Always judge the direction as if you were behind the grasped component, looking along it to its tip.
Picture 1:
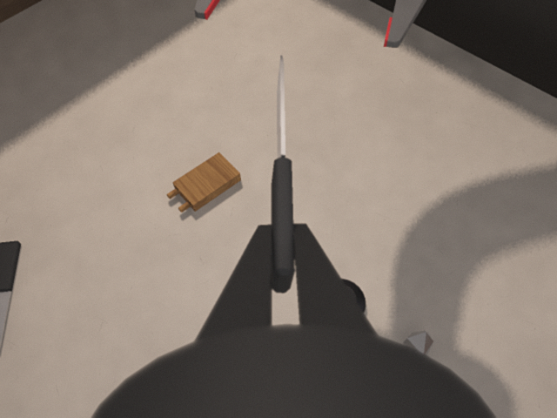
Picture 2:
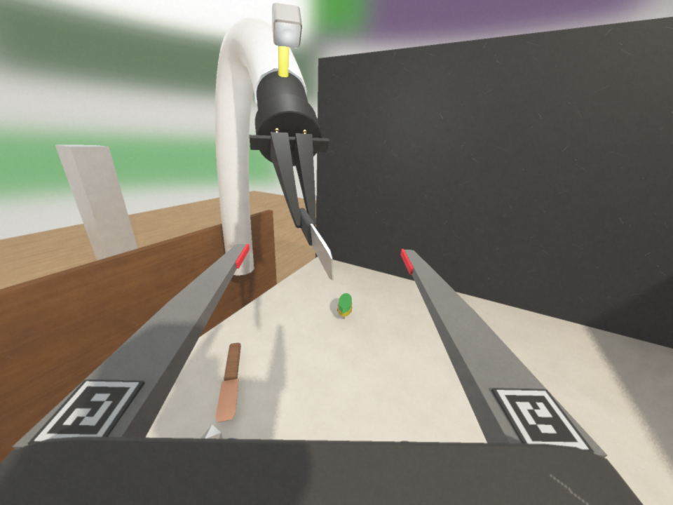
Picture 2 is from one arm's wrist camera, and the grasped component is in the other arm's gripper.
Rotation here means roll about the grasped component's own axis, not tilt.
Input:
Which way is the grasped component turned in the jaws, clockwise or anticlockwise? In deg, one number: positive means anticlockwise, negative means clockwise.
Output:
-6
